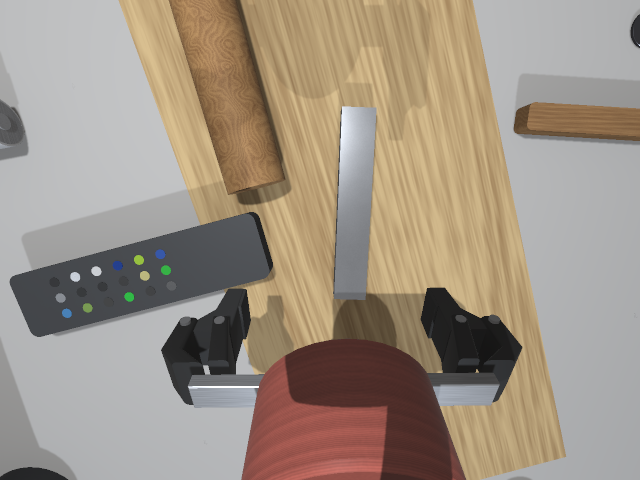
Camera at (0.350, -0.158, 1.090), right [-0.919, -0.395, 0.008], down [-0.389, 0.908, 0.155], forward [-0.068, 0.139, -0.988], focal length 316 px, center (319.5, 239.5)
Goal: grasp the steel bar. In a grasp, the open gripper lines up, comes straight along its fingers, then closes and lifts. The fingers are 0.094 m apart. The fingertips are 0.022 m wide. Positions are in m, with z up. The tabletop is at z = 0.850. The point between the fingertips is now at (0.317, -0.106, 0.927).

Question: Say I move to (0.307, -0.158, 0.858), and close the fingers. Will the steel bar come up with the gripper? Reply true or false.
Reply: true

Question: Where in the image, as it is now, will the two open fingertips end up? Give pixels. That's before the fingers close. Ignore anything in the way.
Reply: (308, 214) and (435, 213)

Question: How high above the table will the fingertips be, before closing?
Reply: 0.008 m
